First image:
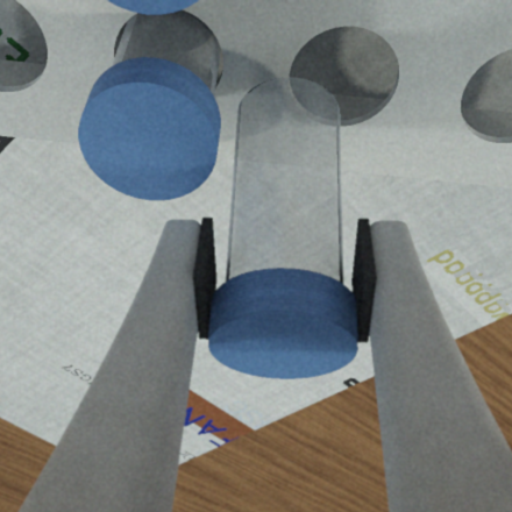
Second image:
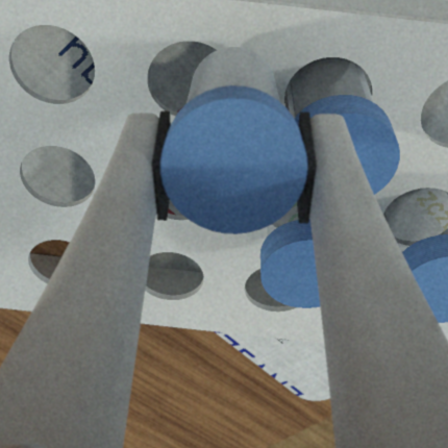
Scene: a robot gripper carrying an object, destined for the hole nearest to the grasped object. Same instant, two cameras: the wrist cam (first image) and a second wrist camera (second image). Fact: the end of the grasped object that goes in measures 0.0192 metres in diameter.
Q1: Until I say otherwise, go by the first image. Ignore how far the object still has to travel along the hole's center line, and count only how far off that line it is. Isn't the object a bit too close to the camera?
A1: No
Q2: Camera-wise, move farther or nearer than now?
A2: Nearer
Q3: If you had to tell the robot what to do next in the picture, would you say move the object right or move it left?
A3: I'd say move it right.
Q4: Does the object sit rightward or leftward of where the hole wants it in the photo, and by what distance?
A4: Leftward, 11 mm
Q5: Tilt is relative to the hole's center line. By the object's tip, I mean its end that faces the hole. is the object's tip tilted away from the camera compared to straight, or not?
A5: no
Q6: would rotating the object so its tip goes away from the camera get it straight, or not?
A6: yes
